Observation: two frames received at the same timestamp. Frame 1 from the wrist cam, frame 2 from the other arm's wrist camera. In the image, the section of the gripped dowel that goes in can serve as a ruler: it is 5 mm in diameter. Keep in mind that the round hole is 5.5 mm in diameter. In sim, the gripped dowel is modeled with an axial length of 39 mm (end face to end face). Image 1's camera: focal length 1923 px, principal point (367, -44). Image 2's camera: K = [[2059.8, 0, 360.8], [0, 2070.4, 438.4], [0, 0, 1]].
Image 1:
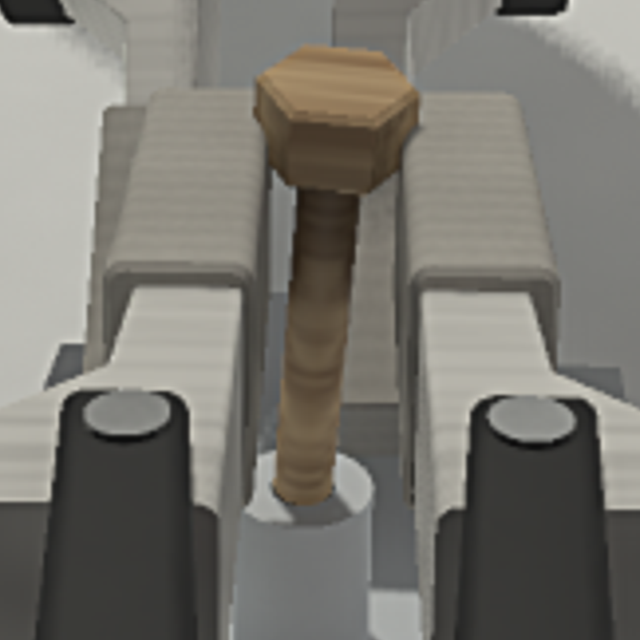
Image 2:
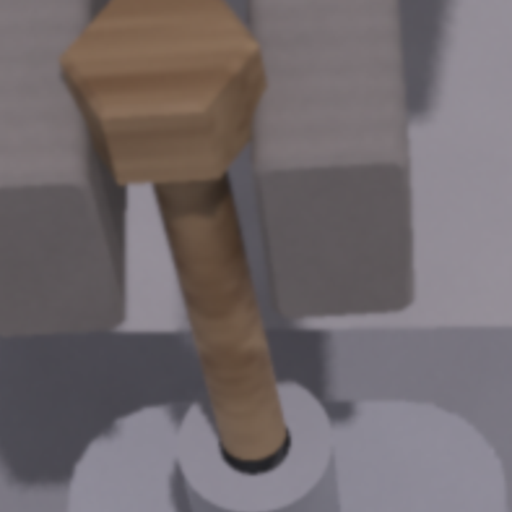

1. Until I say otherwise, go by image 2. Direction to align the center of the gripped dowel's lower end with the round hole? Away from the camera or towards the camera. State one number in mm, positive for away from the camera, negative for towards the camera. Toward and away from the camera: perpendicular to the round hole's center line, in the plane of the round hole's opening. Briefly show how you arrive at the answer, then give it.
Image 2: lower end at (253, 433), round hole at (254, 442)
Image 1: lower end at (302, 484), round hole at (302, 486)
Let g be the gap along the axis, d the offset away from image 2's camera, and s the offset to the right in image 2
s ≈ 0.0 mm
In image 2 it looks 0.7 mm out along the axis: 0.47 g + 0.88 d = 0.7
In image 1 it looks 0.2 mm out along the axis: 0.83 g - 0.55 d - 0.07 s = 0.2
Solving: g = 0.6 mm, d = 0.5 mm
Answer: -0.5

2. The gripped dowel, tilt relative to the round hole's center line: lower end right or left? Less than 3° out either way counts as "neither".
neither

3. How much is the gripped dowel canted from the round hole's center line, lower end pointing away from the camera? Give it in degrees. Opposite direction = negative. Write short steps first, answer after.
If it were straight, the gripped dowel would be seen about 28° from end-on
It's seen about 38° from end-on
Its upper end leans 38 - 28 = 10° away from the camera, so its lower end points towards the camera
Answer: -10

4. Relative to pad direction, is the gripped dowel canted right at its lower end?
yes

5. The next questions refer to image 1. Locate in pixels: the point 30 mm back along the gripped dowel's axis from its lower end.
(329, 182)

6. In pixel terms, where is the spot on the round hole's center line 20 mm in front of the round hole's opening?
(305, 270)

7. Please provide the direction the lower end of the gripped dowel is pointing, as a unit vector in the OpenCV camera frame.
[-0.08, 0.89, 0.45]

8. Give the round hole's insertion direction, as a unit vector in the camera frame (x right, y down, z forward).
[-0.02, 0.95, 0.31]

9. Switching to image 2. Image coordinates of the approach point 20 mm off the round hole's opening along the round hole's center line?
(229, 303)

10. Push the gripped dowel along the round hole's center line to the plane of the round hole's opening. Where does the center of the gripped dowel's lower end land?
(254, 436)

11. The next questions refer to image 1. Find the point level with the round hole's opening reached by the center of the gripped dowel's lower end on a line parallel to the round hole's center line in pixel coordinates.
(302, 490)
